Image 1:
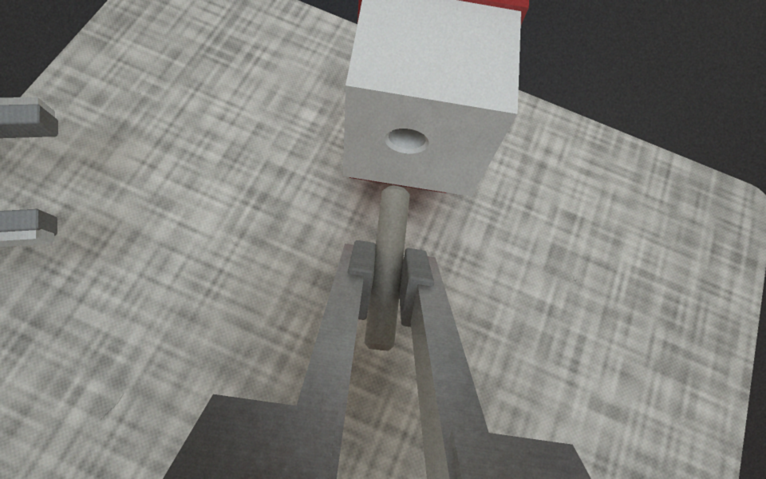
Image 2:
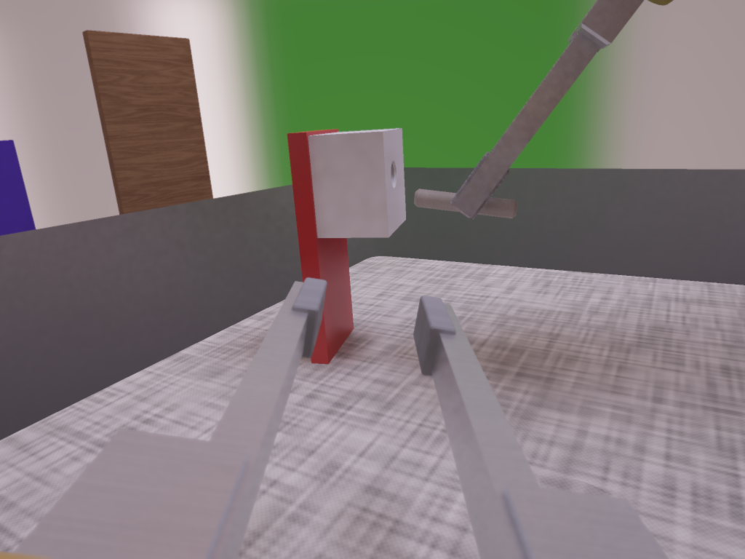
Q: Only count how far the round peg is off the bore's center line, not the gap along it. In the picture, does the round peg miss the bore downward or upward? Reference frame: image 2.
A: It misses downward in the picture.

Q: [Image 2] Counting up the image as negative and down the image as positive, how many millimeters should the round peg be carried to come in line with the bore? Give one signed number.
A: -11.5 mm

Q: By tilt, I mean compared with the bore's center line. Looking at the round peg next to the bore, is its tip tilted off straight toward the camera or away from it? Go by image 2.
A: Its tip is tilted off toward the camera.

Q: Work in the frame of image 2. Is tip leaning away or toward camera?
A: toward

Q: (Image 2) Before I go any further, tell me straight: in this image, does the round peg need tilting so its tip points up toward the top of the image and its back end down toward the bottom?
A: No

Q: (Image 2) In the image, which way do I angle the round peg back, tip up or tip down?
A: Tip down

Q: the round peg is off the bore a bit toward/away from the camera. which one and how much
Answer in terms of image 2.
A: away, 0.8 mm
